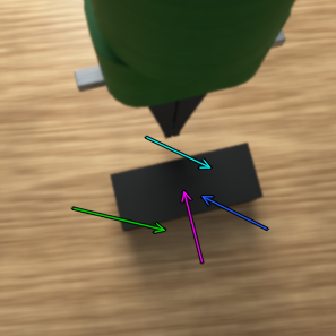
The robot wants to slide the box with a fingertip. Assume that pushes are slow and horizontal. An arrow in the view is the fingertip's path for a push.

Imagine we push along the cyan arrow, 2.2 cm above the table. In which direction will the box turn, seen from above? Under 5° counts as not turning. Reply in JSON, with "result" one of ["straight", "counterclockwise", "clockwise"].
{"result": "clockwise"}
